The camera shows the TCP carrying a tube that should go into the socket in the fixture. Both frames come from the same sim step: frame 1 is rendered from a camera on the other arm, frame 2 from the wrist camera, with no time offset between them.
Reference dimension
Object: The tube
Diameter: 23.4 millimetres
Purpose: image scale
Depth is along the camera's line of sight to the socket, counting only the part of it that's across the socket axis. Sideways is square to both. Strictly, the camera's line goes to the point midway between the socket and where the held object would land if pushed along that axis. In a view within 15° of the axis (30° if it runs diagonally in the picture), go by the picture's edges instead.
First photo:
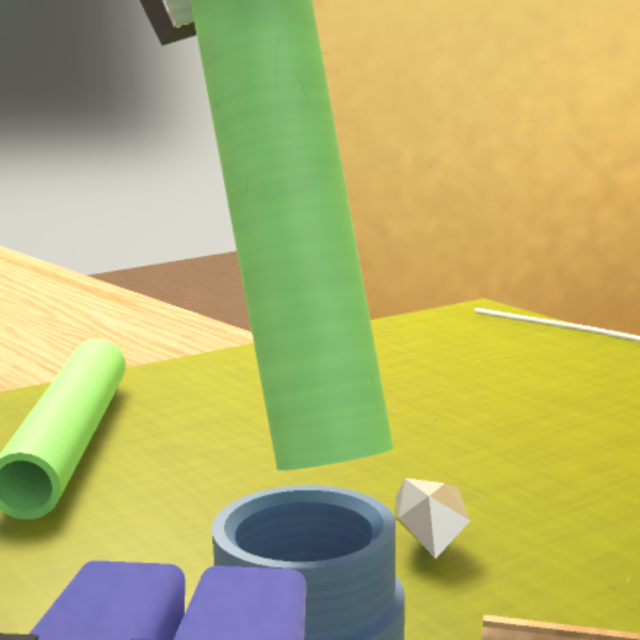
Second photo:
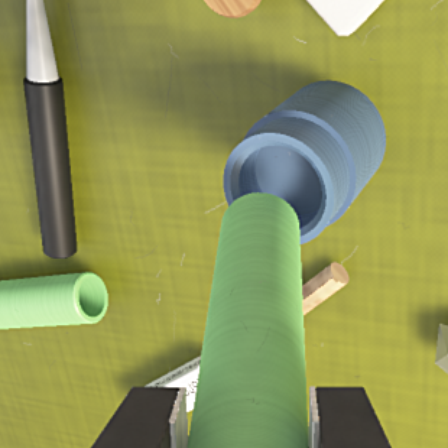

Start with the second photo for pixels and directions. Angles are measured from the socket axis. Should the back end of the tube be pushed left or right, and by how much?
Left, 16.5°
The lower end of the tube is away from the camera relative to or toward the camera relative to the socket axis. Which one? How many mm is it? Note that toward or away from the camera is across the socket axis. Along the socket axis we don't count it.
6 mm away
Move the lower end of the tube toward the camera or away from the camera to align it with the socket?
toward
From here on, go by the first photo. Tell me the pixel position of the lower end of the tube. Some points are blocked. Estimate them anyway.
x=335, y=459
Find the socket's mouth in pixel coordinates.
x=303, y=523
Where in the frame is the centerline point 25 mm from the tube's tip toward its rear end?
x=312, y=334
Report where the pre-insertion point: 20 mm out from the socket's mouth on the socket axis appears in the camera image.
x=301, y=429
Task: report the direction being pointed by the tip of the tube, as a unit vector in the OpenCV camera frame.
[0.18, 0.98, 0.03]
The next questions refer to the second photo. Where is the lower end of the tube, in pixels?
x=260, y=229
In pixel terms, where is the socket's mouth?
x=277, y=191
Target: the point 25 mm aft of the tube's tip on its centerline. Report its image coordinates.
x=258, y=270
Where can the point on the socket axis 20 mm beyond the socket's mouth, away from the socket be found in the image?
x=251, y=217
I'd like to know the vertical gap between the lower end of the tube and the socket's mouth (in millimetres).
13
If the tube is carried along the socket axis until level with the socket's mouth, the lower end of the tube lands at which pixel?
x=275, y=212
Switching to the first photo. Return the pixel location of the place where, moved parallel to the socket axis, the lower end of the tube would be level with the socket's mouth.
x=336, y=516
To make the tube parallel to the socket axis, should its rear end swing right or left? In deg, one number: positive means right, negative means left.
9.2
